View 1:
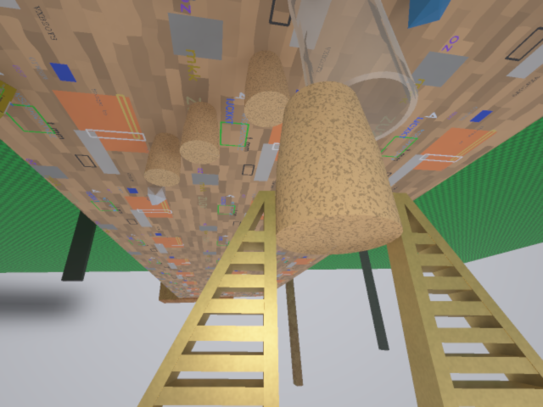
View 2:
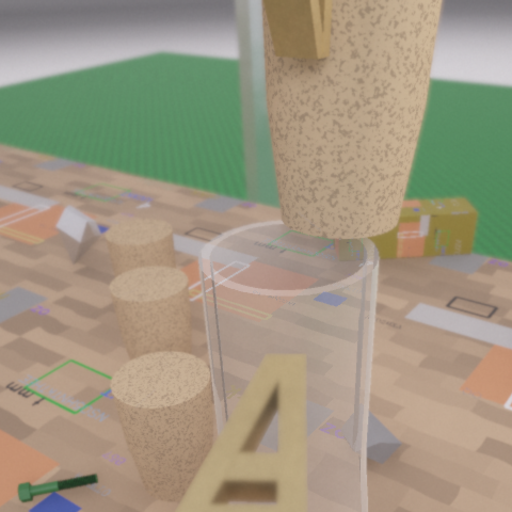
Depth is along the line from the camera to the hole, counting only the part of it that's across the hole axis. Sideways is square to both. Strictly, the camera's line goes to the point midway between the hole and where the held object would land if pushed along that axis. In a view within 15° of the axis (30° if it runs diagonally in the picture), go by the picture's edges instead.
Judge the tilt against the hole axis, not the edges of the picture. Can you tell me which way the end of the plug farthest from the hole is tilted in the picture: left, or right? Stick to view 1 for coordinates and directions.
Left

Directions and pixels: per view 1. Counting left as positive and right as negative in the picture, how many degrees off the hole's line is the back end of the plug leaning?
3°

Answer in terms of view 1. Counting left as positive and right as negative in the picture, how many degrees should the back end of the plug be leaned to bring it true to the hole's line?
-3°

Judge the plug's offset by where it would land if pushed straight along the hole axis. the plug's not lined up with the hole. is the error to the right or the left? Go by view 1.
to the left

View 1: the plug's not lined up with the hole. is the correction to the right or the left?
to the right

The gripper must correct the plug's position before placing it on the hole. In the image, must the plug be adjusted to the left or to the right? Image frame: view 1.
To the right

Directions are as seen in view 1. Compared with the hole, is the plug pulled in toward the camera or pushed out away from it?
Pulled in
